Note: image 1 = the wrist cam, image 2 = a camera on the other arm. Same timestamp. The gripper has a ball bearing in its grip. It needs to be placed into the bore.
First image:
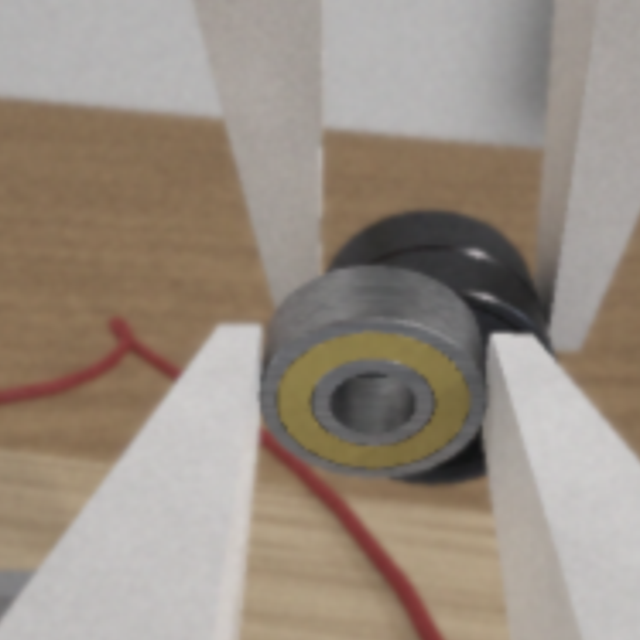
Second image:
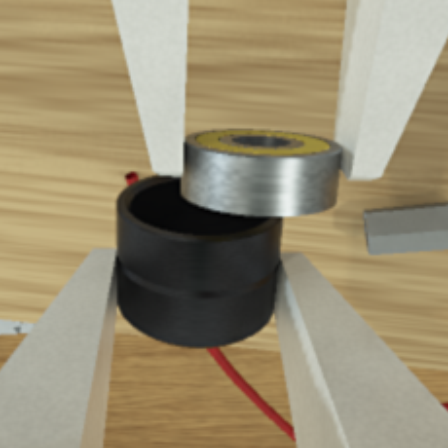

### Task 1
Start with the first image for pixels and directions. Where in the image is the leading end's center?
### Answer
(372, 349)
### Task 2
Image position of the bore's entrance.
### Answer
(437, 394)
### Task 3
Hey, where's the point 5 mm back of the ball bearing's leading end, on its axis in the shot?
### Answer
(372, 378)
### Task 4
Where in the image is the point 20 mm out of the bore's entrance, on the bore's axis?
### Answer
(450, 497)
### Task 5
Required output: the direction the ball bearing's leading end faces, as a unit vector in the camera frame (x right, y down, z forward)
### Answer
[0.03, -0.58, 0.81]
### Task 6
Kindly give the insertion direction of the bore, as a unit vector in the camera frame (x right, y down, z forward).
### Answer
[0.01, -0.46, 0.89]
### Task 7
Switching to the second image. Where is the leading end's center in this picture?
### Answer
(257, 193)
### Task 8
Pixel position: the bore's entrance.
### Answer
(199, 201)
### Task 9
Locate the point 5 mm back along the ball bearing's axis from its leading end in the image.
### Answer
(259, 165)
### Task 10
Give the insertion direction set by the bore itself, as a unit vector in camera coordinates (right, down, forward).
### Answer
[-0.01, 0.92, 0.40]
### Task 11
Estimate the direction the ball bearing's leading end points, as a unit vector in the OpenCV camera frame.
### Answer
[-0.03, 0.96, 0.26]
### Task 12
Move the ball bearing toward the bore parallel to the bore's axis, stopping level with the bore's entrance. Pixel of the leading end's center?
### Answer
(254, 229)
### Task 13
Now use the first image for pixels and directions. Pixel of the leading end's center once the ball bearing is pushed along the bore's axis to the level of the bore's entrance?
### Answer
(371, 318)
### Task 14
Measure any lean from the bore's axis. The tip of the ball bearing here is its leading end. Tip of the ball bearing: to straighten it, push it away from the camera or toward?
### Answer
Away
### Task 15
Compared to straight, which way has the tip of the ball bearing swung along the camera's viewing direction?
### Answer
Toward the camera
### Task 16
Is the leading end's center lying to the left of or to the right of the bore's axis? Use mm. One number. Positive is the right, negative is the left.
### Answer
-7.8
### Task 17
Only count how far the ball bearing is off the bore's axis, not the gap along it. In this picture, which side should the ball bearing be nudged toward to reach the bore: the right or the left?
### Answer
It should be nudged toward the right.
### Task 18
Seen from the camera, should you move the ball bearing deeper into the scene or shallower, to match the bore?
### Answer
Deeper
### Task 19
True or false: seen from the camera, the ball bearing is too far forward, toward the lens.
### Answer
True
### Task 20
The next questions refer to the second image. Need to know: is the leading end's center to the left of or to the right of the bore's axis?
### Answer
right
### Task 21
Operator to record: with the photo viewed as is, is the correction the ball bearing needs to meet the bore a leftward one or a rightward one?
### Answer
Leftward
